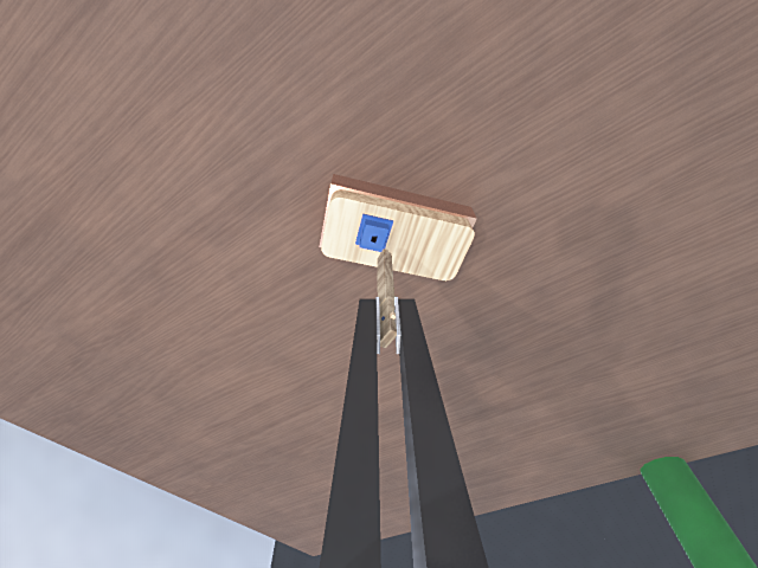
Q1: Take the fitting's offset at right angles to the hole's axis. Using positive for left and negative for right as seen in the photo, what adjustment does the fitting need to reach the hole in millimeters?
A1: +4.9 mm
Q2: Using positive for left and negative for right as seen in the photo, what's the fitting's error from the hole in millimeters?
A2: -4.9 mm
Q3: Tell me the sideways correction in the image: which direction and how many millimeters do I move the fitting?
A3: Left, 4.9 mm
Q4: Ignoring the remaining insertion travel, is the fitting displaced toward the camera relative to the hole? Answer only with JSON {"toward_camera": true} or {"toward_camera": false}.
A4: {"toward_camera": false}
